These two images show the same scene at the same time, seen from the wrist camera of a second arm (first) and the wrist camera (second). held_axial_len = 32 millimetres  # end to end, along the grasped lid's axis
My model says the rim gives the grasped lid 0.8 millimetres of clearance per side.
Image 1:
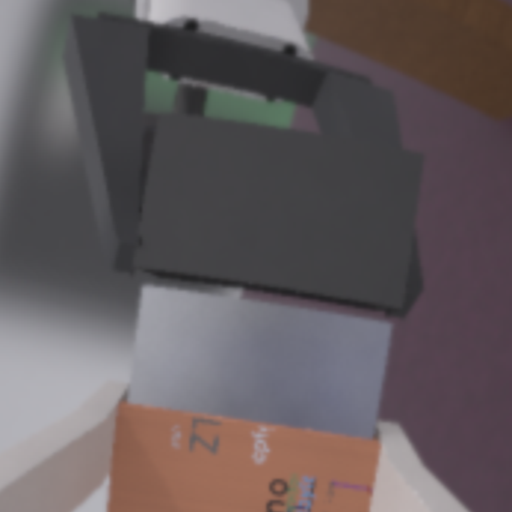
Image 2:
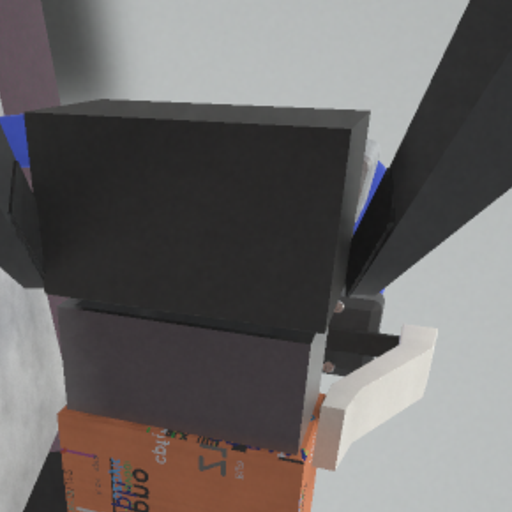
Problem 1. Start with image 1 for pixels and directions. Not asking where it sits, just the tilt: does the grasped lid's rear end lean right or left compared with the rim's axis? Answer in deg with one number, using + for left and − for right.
0

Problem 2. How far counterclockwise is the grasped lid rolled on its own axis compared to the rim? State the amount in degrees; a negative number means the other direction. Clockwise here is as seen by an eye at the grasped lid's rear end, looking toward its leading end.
0

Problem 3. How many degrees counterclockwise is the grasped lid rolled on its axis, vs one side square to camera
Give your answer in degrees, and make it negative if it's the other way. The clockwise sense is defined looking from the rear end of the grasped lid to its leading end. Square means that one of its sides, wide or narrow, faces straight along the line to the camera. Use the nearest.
0

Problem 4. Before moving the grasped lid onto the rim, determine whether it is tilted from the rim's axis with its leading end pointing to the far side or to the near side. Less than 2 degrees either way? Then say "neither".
neither

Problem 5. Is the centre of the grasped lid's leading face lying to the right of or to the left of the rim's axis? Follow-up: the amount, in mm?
0.6 mm left

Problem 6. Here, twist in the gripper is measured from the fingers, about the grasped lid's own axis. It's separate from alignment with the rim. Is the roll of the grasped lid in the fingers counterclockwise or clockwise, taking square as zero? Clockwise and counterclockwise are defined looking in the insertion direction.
Clockwise
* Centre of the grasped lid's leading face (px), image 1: (267, 290)
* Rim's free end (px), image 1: (267, 304)
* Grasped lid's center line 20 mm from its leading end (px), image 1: (281, 200)
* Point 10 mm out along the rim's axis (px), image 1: (274, 259)
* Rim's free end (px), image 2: (198, 301)
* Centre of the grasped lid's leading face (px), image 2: (201, 287)
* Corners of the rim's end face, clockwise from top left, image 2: (56, 306), (113, 268), (332, 296), (311, 344)
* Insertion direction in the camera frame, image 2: [-0.02, 0.86, 0.51]
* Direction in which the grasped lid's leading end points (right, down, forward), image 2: [-0.01, 0.86, 0.51]
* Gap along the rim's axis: 3.0 mm
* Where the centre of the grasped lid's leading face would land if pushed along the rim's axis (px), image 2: (200, 301)
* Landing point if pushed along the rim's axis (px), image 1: (265, 304)

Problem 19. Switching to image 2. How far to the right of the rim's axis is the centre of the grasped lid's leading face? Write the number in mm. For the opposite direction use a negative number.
+0.5
